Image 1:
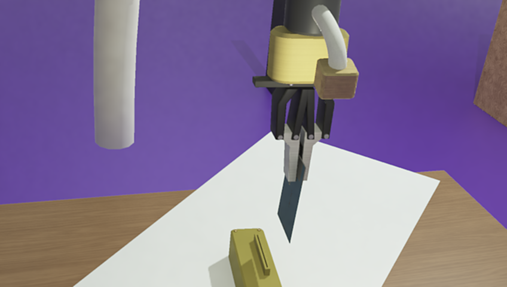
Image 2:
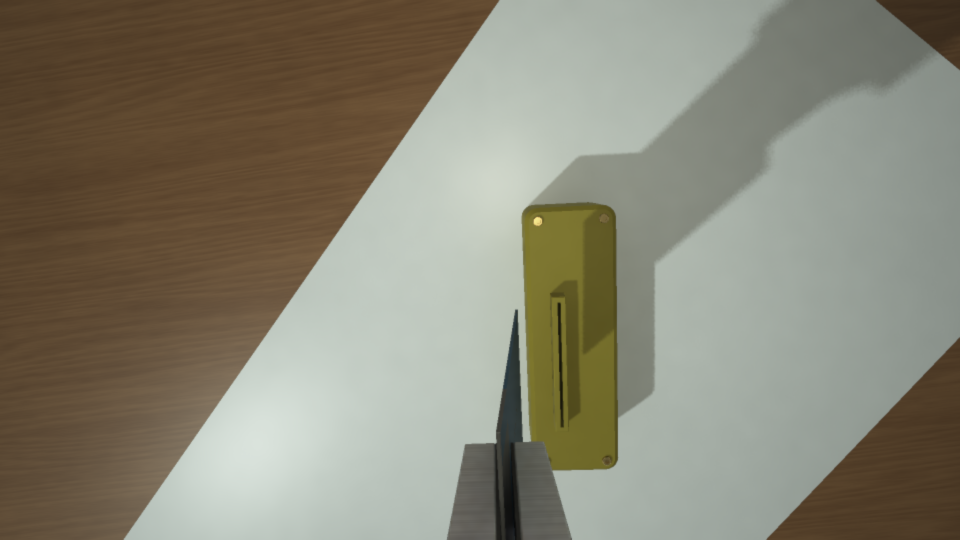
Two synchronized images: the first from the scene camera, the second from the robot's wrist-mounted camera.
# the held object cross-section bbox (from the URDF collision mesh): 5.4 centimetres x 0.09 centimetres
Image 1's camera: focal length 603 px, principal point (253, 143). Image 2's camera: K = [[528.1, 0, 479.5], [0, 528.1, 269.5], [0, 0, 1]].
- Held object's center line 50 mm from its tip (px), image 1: (291, 186)
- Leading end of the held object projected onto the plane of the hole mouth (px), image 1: (279, 253)
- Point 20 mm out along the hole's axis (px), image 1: (263, 235)
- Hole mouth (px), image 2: (560, 366)
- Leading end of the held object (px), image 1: (283, 228)
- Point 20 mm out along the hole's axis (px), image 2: (566, 383)
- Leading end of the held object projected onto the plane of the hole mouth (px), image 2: (516, 354)
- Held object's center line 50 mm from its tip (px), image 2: (512, 458)

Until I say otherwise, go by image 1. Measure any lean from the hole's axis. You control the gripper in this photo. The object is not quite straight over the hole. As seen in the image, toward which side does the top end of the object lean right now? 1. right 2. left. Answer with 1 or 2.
1

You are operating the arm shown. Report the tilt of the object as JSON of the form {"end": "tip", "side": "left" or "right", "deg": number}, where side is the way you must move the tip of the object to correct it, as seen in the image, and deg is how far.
{"end": "tip", "side": "right", "deg": 3}

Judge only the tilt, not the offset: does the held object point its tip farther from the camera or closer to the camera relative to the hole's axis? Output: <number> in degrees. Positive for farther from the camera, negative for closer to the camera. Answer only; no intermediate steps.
-3

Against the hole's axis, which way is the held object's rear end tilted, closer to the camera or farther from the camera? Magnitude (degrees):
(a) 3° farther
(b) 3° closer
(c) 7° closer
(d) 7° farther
a

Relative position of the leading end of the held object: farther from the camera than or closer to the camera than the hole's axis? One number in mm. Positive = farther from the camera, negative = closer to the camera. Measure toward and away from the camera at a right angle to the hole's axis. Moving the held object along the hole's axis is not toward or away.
-0.3
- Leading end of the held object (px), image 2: (519, 382)
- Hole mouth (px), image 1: (262, 250)
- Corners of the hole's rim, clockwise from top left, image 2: (557, 304), (560, 304), (563, 425), (560, 425)
